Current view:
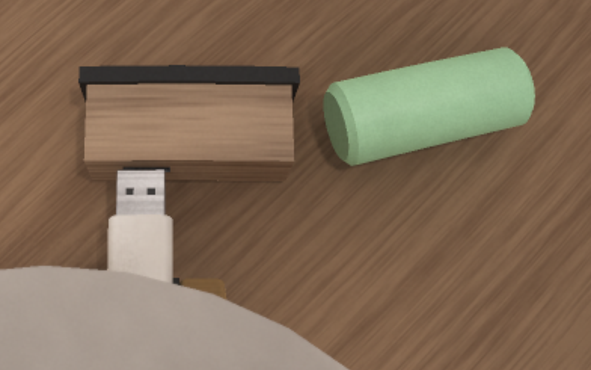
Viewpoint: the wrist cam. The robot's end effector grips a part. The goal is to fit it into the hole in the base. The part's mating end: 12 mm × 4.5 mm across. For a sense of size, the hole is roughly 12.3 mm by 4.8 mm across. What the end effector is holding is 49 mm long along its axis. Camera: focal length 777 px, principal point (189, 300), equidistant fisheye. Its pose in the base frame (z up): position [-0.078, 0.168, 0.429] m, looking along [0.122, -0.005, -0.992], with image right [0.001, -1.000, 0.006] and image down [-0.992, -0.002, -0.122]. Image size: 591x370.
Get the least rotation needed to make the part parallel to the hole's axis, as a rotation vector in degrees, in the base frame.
[0, 0, 0]

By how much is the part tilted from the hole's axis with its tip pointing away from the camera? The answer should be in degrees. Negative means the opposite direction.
0

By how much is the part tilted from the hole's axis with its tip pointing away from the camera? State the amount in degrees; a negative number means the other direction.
0

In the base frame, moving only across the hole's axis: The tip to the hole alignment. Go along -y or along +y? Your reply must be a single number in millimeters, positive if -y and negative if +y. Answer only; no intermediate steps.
+1

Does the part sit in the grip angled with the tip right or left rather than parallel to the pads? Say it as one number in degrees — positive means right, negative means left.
0

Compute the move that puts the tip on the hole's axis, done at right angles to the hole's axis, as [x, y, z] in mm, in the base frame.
[0.0, -1.1, -4.0]

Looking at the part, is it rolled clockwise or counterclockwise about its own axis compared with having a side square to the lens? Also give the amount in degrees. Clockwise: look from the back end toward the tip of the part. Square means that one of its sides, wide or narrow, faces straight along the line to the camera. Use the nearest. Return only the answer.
counterclockwise, 4 deg

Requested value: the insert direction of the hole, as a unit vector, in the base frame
[1.00, 0.00, 0.00]

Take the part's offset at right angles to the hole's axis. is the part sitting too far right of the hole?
no

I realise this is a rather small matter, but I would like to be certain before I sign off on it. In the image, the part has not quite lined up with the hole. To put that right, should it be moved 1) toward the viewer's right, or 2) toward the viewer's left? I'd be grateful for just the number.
1

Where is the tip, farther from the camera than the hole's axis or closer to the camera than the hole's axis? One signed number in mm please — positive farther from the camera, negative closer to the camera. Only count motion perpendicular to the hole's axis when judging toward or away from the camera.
-4

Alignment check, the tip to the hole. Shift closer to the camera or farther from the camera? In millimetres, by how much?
farther, 4 mm
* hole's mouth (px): (146, 169)
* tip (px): (141, 171)
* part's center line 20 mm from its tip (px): (140, 249)
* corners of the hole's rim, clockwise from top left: (122, 166), (170, 166), (170, 172), (123, 172)
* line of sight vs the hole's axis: 73 deg
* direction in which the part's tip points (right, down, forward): [0.00, -0.99, 0.13]
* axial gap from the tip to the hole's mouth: 2 mm
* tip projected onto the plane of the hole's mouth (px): (141, 164)
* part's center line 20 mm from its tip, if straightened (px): (140, 249)
